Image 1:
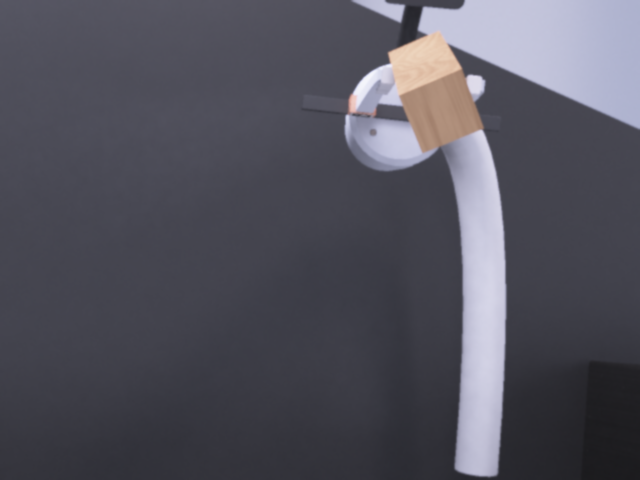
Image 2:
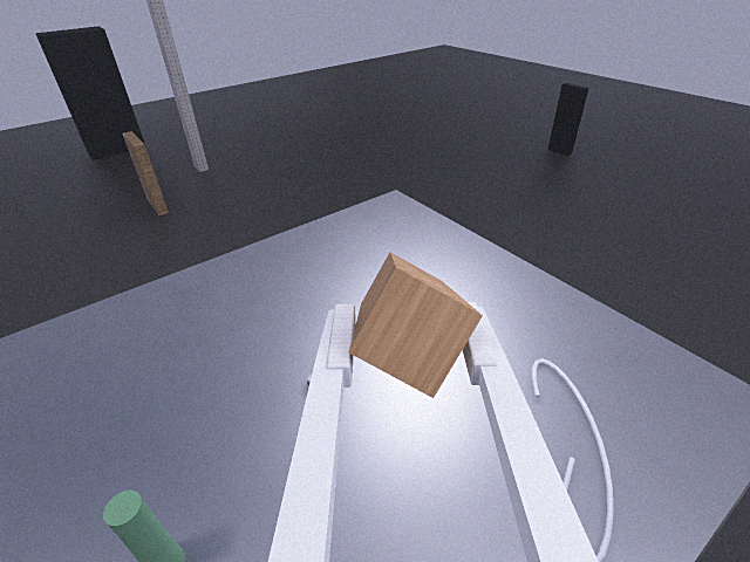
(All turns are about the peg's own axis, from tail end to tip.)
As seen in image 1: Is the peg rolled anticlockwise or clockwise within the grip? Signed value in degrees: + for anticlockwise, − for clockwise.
+30
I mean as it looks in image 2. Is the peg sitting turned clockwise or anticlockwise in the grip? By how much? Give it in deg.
Clockwise, 30 degrees
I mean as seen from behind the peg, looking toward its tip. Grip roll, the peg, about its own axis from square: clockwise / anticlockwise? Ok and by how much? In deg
Clockwise, 30 degrees
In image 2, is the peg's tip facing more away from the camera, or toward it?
Away
